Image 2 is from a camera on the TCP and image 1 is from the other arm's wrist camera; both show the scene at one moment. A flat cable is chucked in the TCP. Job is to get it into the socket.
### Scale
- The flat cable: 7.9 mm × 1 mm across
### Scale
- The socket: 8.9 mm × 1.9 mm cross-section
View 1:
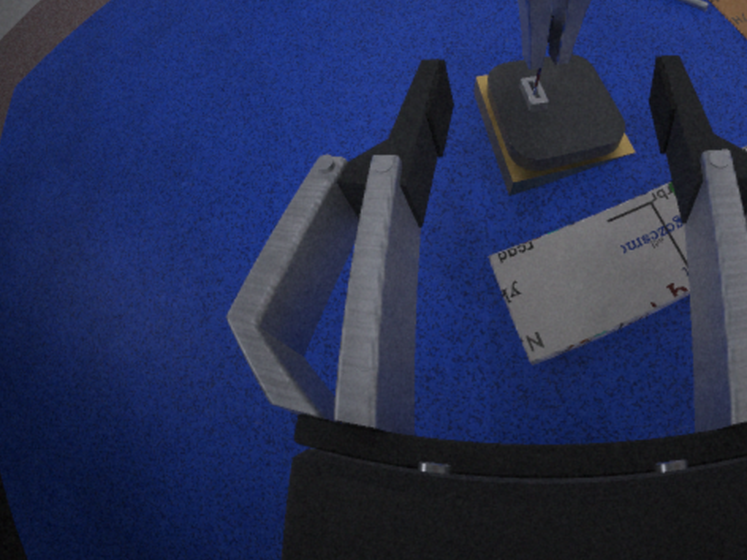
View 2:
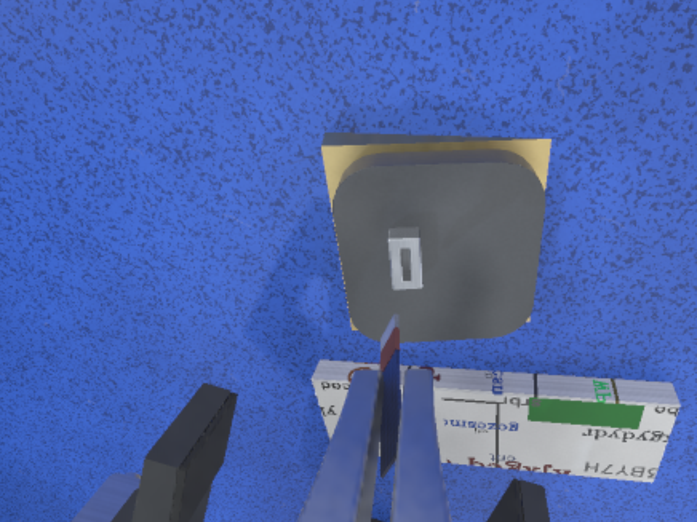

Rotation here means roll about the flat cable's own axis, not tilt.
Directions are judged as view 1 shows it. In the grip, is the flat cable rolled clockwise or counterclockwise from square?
Clockwise
